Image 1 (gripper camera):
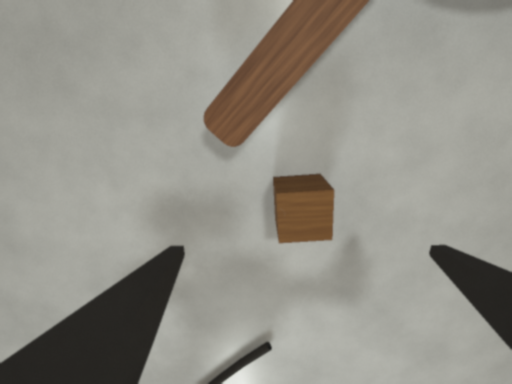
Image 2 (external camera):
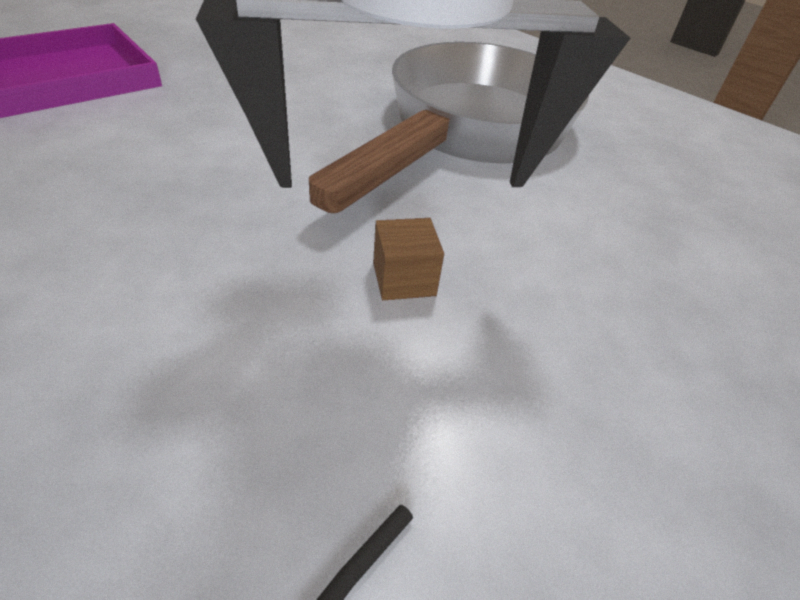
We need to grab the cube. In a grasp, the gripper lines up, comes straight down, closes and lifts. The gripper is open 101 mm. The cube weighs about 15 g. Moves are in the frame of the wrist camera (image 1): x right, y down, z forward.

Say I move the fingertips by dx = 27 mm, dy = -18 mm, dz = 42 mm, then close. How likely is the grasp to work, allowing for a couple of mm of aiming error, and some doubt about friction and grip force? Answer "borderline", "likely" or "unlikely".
likely

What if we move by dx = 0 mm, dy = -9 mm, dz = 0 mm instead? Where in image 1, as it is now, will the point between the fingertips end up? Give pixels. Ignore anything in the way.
[306, 227]

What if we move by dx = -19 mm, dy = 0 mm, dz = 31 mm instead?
[260, 236]

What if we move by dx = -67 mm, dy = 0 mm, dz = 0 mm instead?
[143, 249]

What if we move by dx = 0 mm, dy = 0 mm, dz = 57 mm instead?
[288, 229]

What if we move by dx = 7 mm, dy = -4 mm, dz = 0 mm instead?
[323, 240]
